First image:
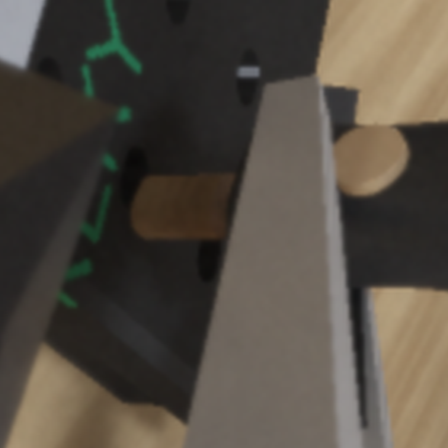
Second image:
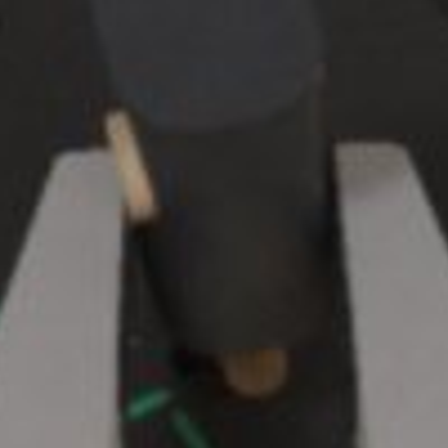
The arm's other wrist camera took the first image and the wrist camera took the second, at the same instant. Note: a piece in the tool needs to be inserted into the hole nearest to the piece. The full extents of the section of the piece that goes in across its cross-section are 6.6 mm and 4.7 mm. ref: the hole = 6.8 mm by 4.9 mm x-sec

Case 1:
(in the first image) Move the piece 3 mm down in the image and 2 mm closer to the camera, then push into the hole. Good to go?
Not yet. That move goes the wrong way. Swing the piece's tail end 2 deg farther from the camera, pivoting on its tip. Turn it 15 deg counterclockwise, as seen from its tail end. Shift the piece 3 mm up in the image and 2 mm closer to the camera. Then push it straight in.

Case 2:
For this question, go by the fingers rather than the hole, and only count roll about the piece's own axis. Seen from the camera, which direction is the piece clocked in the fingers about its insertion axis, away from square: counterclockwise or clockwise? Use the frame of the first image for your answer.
counterclockwise

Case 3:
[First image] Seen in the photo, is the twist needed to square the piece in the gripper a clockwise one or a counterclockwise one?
It's a clockwise twist.
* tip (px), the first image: (146, 206)
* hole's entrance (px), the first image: (134, 178)
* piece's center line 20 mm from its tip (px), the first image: (324, 205)
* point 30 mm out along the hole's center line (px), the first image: (415, 180)
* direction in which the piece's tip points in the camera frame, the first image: [-0.89, 0.07, 0.45]
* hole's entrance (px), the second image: (207, 365)
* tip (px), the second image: (253, 361)
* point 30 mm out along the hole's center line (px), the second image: (185, 110)
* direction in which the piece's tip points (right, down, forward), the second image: [0.10, 0.67, 0.74]
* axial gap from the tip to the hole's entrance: 0 mm
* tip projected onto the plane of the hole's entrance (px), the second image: (253, 363)
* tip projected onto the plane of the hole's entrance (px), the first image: (143, 206)

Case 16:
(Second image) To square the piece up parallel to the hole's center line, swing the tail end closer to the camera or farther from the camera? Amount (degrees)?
1 deg farther
